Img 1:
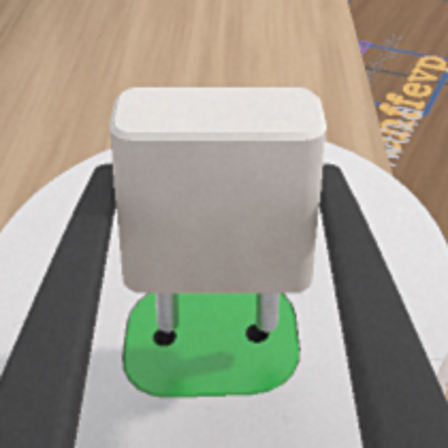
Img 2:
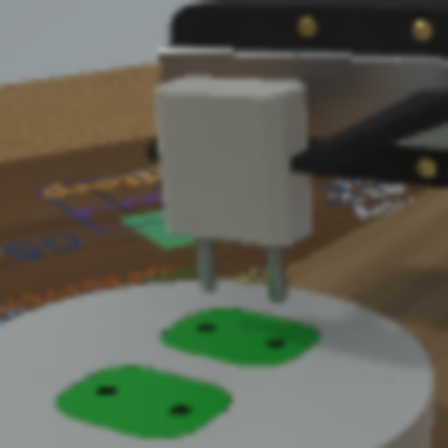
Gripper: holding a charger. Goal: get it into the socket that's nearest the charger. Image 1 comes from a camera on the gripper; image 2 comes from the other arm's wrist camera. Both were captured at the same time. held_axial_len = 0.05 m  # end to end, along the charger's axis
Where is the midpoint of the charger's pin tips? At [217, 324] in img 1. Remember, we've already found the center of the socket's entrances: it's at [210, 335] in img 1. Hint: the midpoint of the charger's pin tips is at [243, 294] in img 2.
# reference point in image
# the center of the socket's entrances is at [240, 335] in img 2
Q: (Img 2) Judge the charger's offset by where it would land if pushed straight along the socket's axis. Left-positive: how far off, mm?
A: -0.9 mm
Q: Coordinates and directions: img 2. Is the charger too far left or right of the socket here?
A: right
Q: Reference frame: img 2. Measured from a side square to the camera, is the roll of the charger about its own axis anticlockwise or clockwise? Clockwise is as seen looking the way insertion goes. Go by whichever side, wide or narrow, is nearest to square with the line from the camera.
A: clockwise
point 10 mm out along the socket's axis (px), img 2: [239, 295]
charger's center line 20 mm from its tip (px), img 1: [217, 247]
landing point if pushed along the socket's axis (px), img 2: [244, 327]
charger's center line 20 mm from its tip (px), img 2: [237, 212]
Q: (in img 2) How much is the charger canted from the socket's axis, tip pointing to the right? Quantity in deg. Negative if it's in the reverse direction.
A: 3
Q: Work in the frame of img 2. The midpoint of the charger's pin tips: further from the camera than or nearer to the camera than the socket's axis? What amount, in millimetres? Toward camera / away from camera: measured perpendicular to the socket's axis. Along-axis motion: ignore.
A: 4.8 mm further
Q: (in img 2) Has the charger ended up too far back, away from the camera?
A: Yes
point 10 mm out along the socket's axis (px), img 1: [207, 300]
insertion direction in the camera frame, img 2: [0.01, 0.92, 0.39]
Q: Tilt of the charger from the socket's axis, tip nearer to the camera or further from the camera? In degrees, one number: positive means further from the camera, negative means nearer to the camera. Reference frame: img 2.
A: -2
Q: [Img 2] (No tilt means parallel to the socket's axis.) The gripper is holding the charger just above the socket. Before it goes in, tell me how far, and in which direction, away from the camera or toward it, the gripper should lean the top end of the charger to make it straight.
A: 2 degrees, toward the camera
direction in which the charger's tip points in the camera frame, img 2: [0.06, 0.93, 0.36]
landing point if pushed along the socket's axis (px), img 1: [219, 353]
